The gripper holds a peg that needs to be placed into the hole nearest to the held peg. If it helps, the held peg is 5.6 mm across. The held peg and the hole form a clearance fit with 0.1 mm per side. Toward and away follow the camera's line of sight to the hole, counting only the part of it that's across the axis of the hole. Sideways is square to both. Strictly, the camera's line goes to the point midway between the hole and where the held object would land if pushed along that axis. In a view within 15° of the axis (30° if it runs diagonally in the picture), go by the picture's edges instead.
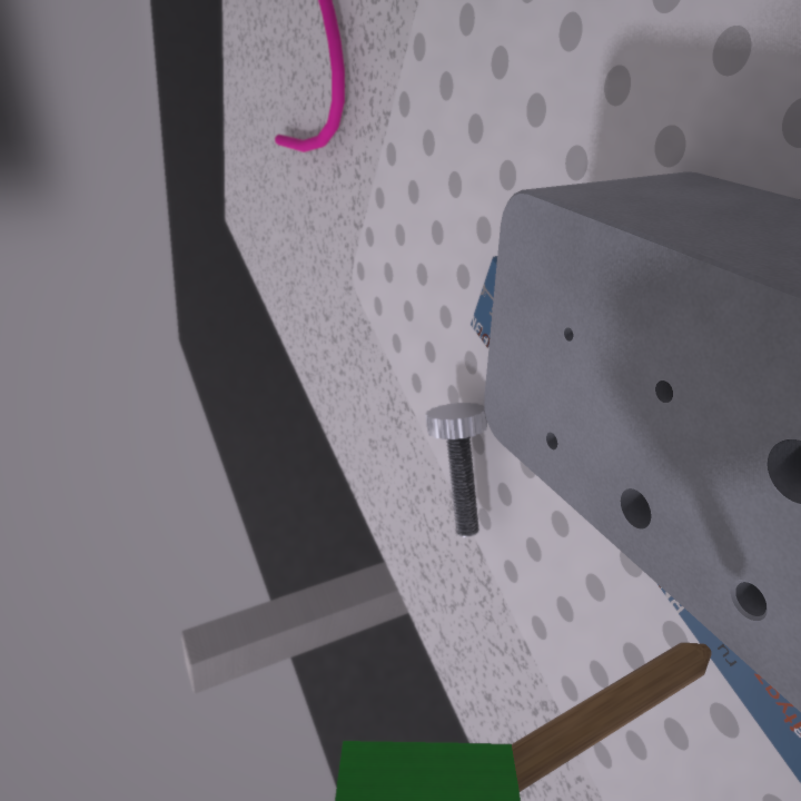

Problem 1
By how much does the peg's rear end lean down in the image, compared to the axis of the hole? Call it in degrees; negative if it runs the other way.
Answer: 4

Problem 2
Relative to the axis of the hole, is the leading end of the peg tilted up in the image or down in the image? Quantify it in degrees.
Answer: Up, 4 degrees

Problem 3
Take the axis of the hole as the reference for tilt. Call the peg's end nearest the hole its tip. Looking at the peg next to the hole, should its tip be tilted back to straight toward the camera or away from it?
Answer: Its tip should be tilted back away from the camera.

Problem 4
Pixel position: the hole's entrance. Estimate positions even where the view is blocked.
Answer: [748, 600]

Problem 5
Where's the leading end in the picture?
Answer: [706, 649]

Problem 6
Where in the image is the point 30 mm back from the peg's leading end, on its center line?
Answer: [556, 742]

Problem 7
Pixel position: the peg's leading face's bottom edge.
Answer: [710, 655]

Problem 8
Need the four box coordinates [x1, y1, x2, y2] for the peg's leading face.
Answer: [701, 643, 711, 655]

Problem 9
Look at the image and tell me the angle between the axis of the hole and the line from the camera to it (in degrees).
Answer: 47 degrees

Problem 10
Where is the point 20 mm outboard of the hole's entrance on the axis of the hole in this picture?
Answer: [659, 642]

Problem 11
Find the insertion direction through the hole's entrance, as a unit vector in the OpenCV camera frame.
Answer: [0.89, -0.21, 0.40]

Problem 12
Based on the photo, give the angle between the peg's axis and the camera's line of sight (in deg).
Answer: 57 degrees

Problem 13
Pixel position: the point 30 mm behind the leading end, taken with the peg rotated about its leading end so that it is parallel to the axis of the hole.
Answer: [555, 725]

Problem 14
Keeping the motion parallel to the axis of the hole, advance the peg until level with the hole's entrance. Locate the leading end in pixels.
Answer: [757, 624]

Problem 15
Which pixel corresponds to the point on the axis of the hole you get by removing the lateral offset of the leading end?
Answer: [697, 624]
